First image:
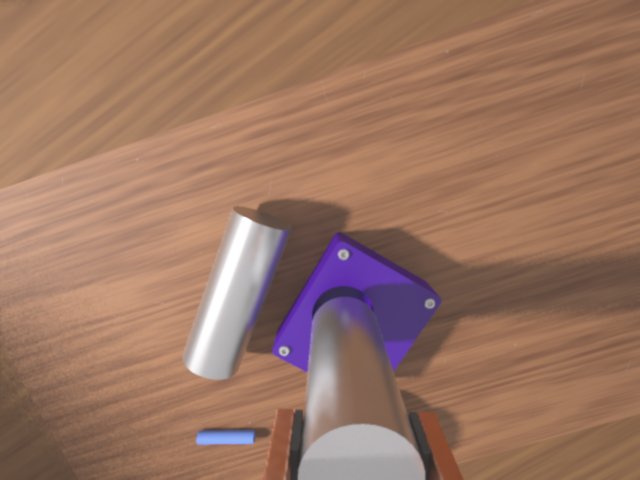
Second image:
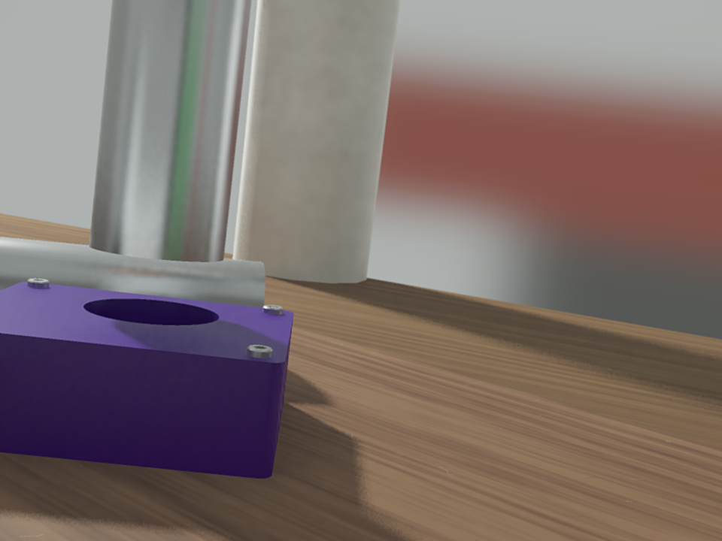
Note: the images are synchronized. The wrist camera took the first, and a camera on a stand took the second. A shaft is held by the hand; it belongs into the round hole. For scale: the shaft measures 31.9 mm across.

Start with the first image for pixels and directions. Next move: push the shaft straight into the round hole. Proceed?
Yes. It's lined up and straight, so push it straight in.
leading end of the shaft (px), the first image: (344, 328)
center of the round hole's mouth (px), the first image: (342, 315)
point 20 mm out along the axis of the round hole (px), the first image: (345, 333)
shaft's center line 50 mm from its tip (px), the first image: (351, 391)
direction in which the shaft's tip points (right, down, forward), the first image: [0.02, -0.20, 0.98]
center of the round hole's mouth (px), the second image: (152, 311)
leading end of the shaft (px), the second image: (157, 252)
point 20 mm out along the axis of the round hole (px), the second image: (160, 229)
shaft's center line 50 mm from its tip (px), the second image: (178, 43)
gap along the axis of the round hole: 14.5 mm
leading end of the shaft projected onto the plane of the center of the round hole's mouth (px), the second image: (151, 311)
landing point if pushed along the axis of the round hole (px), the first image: (342, 315)
